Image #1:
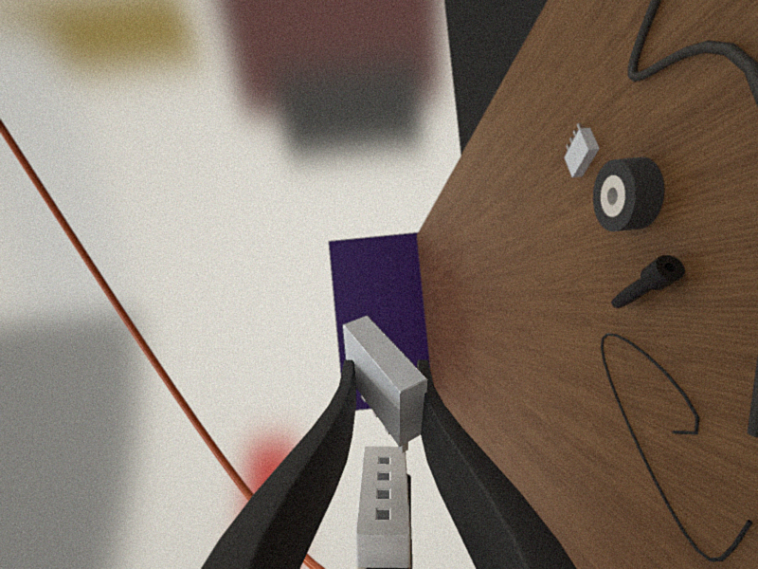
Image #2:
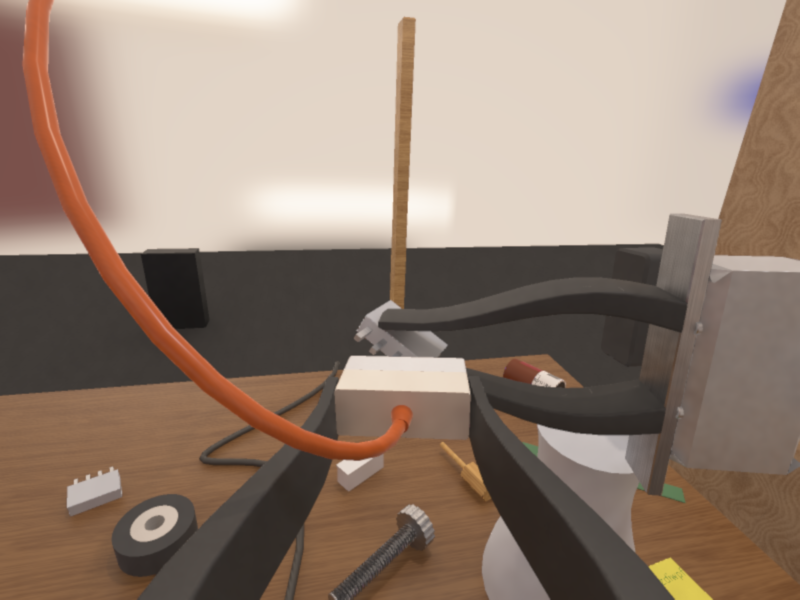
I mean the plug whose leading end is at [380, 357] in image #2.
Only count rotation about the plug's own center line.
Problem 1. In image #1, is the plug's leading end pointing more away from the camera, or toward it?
Away
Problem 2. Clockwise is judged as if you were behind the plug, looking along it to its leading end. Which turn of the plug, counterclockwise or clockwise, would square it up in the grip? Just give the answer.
Clockwise
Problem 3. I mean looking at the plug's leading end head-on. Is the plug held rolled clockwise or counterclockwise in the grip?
Clockwise
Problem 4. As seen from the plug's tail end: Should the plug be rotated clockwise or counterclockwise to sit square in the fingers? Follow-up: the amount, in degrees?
31.8 deg clockwise
